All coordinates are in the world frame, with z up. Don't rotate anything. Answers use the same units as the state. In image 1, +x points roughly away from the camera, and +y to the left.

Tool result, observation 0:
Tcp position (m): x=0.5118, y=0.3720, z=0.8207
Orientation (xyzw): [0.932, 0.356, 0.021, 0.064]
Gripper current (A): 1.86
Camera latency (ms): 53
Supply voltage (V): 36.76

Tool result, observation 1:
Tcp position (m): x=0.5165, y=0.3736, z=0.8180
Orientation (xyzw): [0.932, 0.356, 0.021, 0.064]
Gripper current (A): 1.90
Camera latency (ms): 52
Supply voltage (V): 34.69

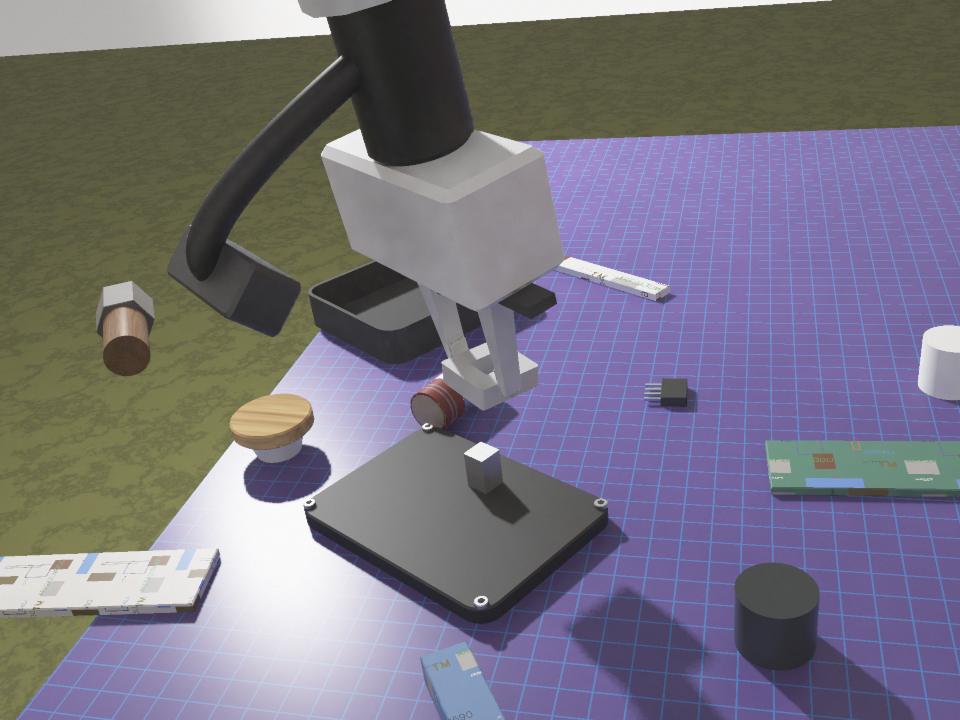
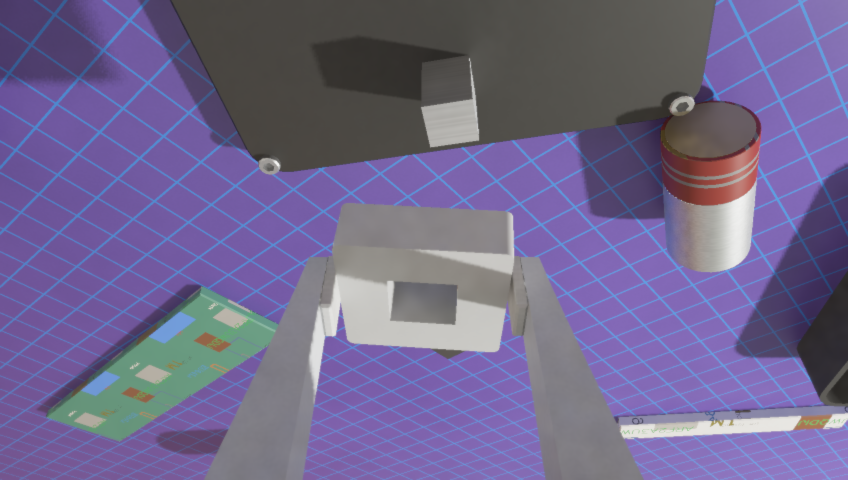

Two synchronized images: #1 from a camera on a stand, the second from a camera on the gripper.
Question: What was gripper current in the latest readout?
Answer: 1.90 A
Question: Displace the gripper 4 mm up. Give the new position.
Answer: x=0.5165, y=0.3736, z=0.8220
